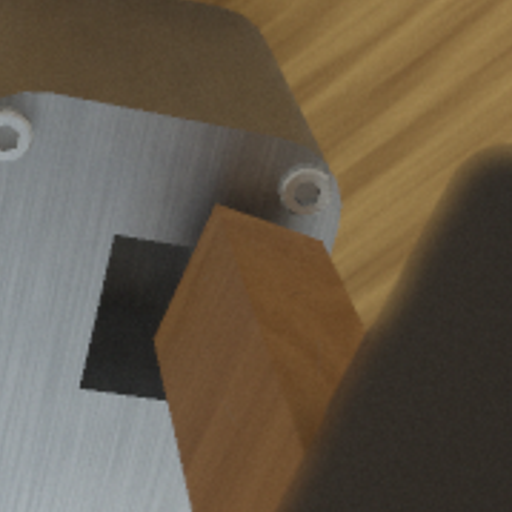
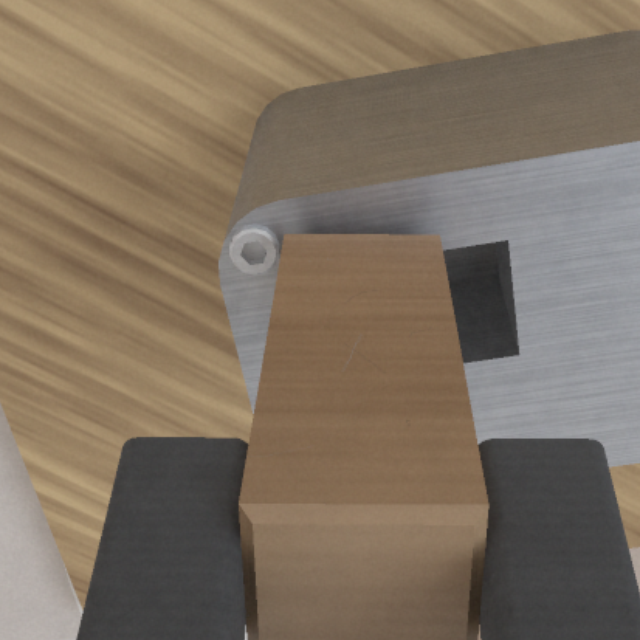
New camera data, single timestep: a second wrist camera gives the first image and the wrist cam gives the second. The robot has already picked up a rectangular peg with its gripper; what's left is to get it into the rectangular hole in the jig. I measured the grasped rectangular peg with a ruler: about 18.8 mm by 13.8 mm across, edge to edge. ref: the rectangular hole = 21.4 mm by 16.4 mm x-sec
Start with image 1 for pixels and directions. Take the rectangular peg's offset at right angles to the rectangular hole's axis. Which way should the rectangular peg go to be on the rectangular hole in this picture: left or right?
left
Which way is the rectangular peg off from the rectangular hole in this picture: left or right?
right
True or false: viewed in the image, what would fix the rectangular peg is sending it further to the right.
False
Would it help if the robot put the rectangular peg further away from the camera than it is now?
Yes
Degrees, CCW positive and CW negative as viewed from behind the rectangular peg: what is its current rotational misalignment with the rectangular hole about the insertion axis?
-10°
